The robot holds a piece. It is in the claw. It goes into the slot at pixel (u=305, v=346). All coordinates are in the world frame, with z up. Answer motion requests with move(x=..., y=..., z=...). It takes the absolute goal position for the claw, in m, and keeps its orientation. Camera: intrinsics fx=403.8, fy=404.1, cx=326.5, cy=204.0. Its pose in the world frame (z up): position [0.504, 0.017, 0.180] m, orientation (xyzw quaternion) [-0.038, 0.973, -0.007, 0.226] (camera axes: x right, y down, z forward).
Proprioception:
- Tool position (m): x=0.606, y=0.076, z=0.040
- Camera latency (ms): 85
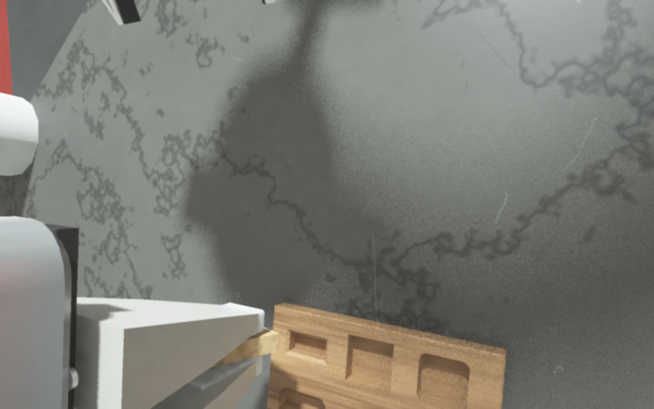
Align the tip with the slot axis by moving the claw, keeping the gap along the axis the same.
move(x=0.597, y=0.085, z=0.040)
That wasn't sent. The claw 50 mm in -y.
move(x=0.606, y=0.026, z=0.040)
